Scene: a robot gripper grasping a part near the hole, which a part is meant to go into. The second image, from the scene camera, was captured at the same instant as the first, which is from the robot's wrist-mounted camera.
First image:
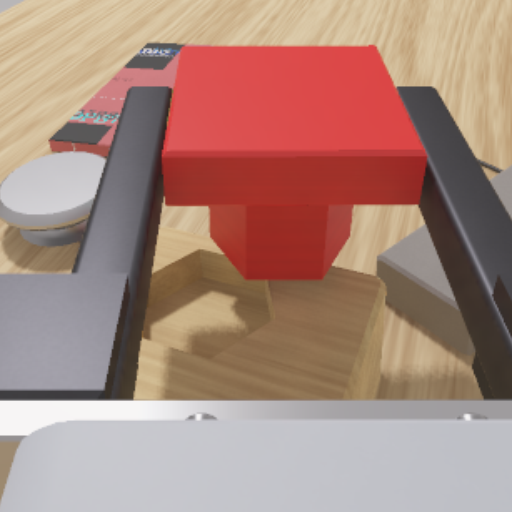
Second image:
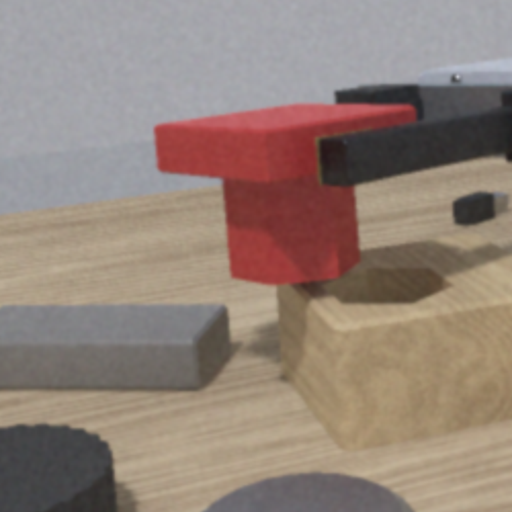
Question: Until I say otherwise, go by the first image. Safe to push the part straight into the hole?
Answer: No. Tilt the part's tail end 3.4 degrees left, pivoting on its bottom. Roll it 23.7 degrees clockwise, as seen from its tail end. Shift the part 22.6 mm left and 16.8 mm closer to the camera. Then slide it straight in.
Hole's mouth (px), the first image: (204, 298)
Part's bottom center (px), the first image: (279, 236)
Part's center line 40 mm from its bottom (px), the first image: (284, 118)
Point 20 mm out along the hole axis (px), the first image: (197, 241)
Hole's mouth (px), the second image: (387, 285)
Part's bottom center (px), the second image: (296, 269)
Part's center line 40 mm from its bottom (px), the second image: (285, 141)
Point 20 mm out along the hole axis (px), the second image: (384, 222)
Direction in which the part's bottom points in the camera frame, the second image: [0.08, 0.99, 0.08]
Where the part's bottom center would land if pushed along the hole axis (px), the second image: (297, 286)
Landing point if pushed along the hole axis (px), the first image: (280, 250)
